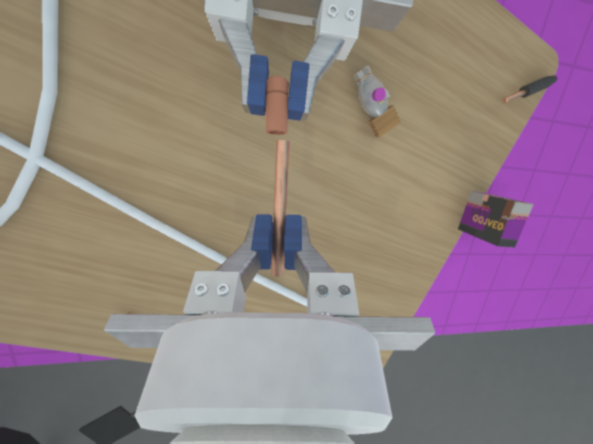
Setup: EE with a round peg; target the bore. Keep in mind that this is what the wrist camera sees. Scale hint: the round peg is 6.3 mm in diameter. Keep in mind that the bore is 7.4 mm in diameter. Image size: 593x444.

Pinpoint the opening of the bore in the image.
(276, 132)
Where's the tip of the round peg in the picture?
(282, 141)
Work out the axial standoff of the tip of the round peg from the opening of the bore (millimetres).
4.0
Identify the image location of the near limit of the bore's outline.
(276, 131)
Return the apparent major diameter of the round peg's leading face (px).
13
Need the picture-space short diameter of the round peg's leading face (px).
2
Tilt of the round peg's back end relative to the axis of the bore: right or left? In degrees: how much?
1 deg left
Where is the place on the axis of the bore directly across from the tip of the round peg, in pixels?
(276, 141)
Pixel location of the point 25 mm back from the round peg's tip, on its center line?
(280, 194)
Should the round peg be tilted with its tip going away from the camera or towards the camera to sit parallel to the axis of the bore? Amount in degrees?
1 deg away
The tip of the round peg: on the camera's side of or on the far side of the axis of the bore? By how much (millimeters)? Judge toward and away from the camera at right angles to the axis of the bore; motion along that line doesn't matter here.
Unclear from this view: somewhere between 8.0 mm to the camera's side and 2.0 mm to the far side. I'd look again from closer, or from another side.
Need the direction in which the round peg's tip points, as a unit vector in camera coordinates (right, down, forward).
[0.05, -0.99, -0.15]
